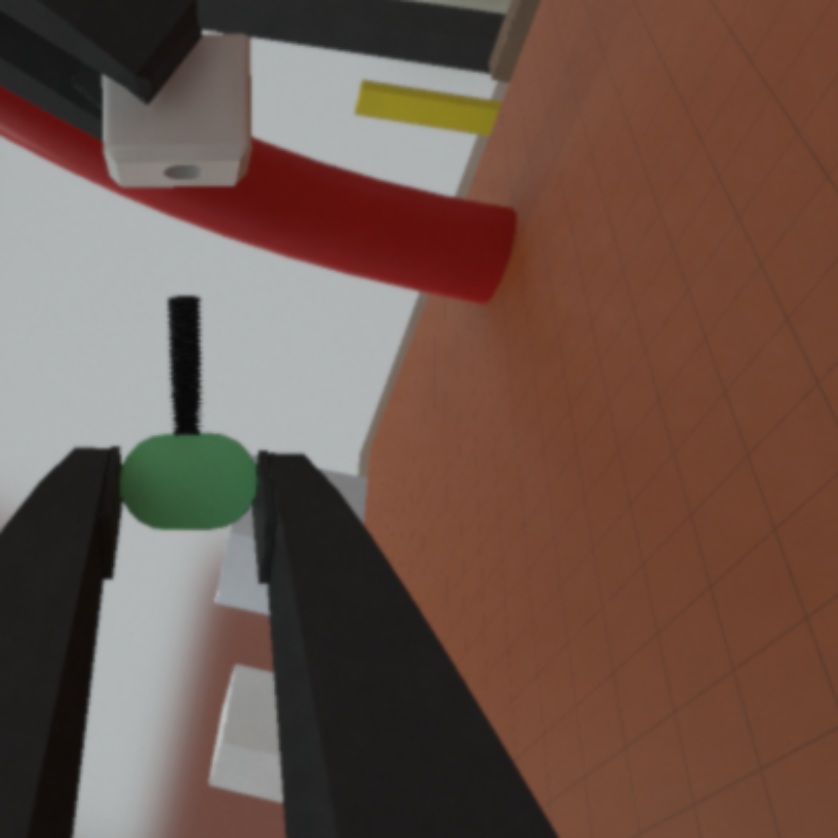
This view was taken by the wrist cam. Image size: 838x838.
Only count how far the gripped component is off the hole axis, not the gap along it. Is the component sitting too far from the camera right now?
Yes
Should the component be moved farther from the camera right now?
No
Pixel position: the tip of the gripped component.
(184, 298)
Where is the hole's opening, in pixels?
(183, 172)
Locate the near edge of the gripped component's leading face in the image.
(183, 294)
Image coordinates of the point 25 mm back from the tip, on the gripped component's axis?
(186, 410)
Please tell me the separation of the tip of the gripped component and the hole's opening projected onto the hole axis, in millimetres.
26
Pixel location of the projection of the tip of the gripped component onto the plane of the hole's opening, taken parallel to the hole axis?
(182, 179)
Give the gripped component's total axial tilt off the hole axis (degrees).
1
